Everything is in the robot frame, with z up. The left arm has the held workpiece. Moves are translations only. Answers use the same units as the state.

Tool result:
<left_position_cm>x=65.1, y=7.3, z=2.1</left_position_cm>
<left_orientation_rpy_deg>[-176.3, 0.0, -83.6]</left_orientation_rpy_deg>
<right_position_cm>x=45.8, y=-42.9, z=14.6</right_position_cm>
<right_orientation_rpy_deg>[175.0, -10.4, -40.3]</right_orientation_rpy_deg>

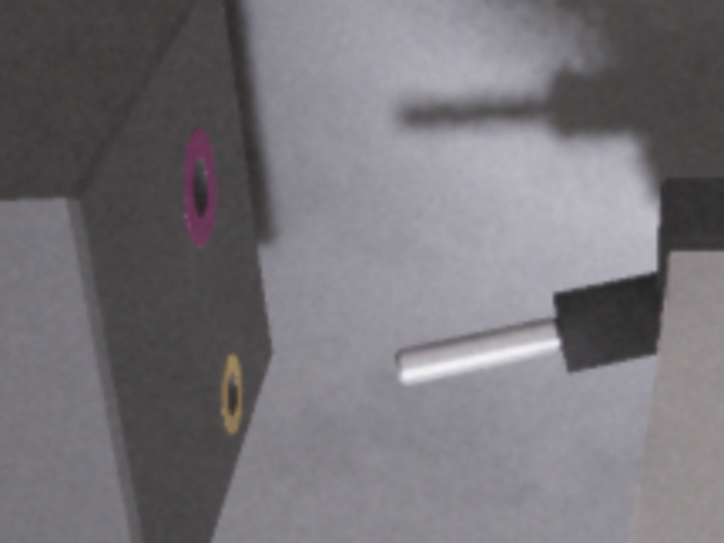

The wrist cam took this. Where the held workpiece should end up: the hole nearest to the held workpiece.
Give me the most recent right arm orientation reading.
[175.0, -10.4, -40.3]
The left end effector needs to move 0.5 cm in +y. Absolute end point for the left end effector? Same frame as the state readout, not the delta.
x=65.1, y=7.8, z=2.1
